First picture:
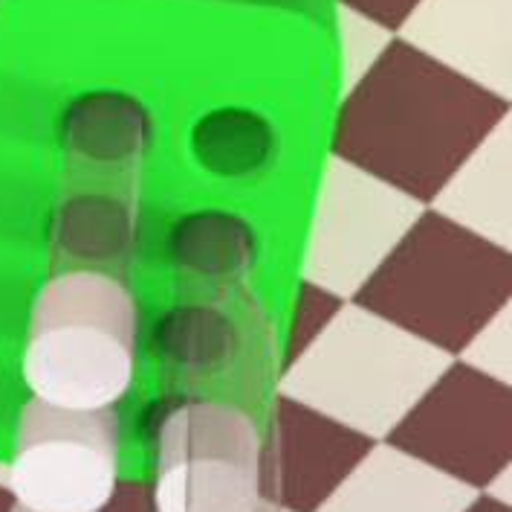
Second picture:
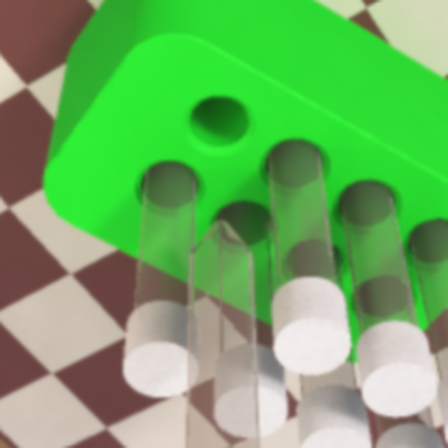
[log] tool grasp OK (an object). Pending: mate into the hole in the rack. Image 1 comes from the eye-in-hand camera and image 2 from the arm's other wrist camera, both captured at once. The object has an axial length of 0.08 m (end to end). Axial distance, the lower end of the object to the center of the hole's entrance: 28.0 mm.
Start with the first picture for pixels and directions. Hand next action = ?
It's lined up and straight, so guide it straight in.
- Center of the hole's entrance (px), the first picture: (230,147)
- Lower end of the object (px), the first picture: (232,286)
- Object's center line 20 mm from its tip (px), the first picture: (232,409)
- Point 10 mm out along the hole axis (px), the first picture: (230,193)
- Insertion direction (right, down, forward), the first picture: [0.00, -0.55, 0.84]
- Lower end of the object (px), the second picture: (220,226)
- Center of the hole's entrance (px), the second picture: (219,125)
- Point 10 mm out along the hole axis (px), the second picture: (219,159)
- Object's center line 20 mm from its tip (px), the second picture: (221,316)
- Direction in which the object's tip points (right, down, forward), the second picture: [0.00, -0.54, 0.84]
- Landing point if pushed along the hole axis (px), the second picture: (219,124)
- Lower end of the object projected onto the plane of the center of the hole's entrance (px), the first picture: (232,147)
